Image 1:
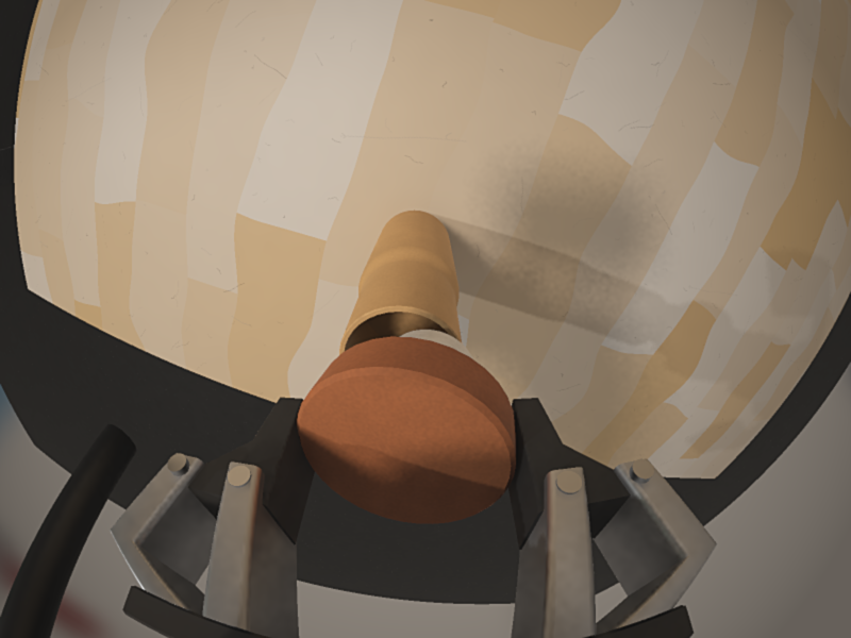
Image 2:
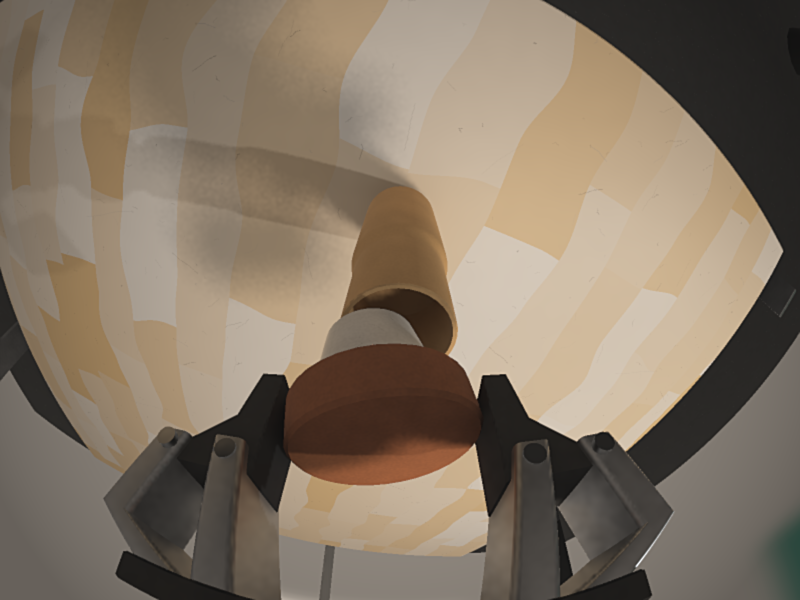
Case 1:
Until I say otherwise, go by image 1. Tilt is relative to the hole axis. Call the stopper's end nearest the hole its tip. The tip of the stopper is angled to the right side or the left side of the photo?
It is angled to the right side.

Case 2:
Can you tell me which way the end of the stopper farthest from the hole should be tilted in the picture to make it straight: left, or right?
Right

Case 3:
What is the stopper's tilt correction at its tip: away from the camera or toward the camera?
The tip needs 5° toward the camera.

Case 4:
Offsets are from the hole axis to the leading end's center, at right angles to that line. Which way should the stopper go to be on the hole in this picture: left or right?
left
